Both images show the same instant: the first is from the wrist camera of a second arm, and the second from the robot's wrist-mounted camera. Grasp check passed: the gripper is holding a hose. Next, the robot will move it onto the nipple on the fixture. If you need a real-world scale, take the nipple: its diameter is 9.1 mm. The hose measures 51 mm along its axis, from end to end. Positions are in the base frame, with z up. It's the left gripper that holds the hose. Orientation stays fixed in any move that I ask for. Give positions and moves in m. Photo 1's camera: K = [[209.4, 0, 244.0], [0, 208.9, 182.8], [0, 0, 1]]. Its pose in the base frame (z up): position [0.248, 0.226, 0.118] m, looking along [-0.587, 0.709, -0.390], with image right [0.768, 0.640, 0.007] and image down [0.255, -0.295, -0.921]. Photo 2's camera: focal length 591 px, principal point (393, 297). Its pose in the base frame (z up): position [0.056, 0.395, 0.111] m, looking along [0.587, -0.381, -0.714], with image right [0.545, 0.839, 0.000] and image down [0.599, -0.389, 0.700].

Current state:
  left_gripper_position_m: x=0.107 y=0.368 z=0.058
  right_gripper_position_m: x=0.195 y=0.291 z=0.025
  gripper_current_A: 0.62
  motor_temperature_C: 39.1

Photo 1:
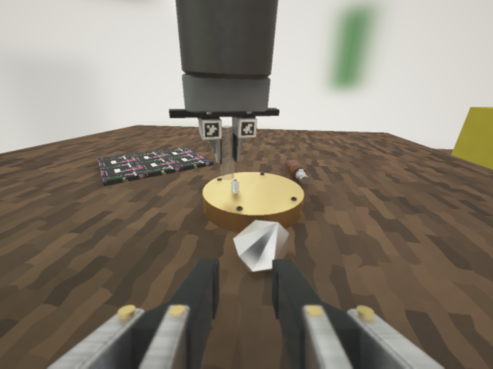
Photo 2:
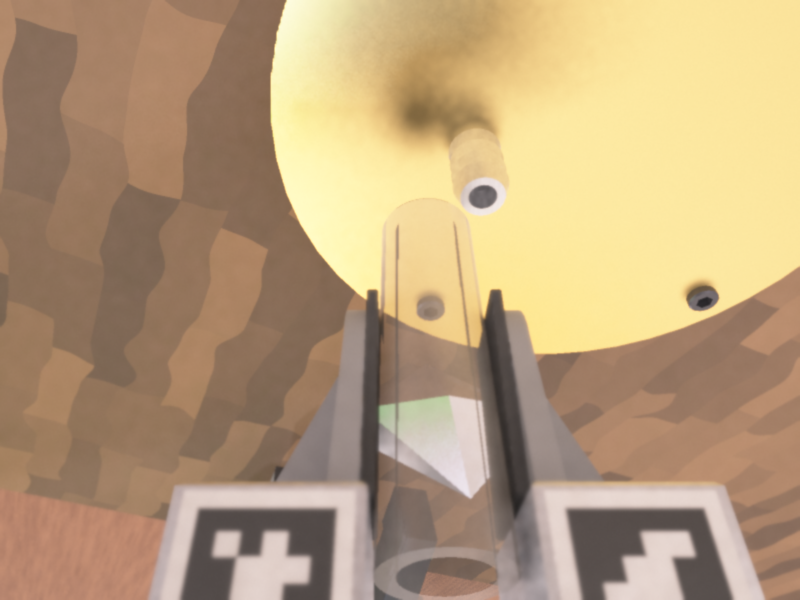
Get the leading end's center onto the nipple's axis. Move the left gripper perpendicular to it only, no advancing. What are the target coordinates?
x=0.109 y=0.377 z=0.058
